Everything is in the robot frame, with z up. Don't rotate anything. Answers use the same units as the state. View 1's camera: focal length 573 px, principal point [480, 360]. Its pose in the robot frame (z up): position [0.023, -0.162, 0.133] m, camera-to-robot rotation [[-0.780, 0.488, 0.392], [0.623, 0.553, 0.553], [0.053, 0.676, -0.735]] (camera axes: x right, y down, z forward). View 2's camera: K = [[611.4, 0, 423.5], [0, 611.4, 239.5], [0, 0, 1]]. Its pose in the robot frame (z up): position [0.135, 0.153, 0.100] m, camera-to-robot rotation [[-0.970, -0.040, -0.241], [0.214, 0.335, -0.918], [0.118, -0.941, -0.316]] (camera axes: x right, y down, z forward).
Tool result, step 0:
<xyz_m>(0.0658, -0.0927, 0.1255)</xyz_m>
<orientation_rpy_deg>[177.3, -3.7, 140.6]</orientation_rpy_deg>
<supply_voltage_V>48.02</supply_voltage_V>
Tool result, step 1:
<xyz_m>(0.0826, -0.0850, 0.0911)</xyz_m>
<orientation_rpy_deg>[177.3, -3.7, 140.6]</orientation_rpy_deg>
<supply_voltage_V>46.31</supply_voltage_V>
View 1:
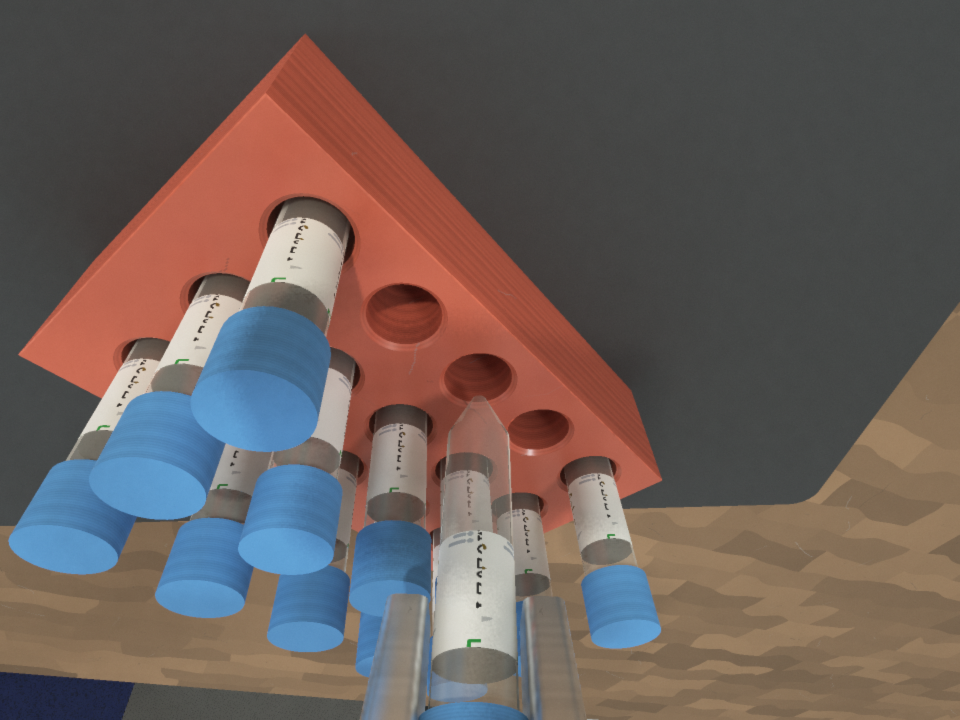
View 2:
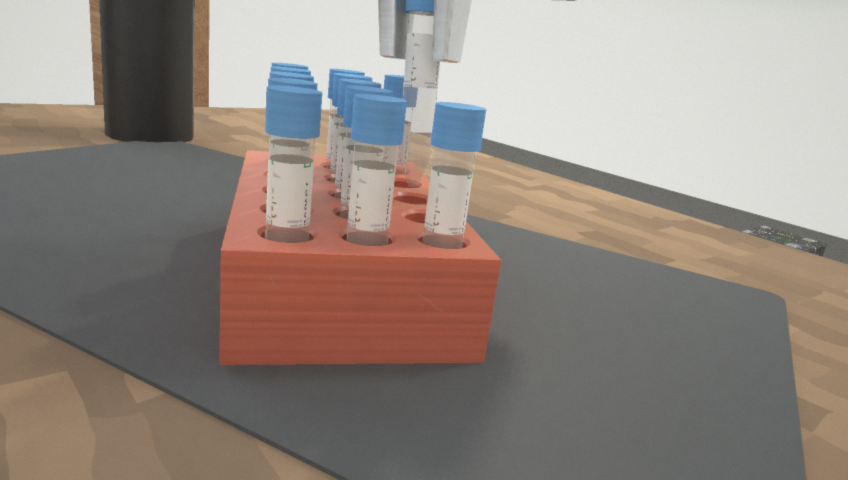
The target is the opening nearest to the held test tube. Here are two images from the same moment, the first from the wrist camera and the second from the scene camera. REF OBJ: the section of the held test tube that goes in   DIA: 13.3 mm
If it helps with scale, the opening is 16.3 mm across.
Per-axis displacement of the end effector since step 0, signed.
(0.0168, 0.0077, -0.0344)
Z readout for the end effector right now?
0.0911 m
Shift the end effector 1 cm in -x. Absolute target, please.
(0.0726, -0.0850, 0.0911)
